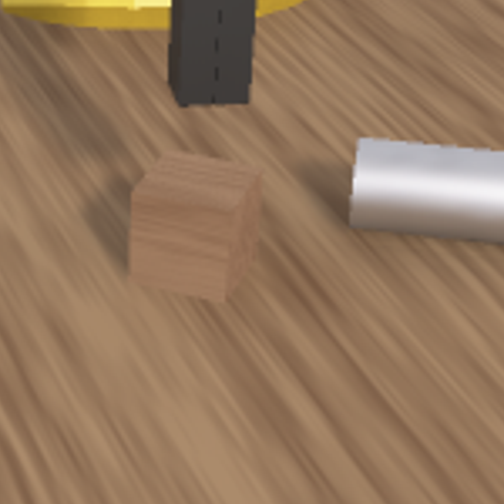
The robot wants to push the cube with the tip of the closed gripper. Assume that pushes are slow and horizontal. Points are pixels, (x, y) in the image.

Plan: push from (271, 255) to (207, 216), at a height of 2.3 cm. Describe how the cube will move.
It slides, and turns clockwise by about 15° (seen from above).
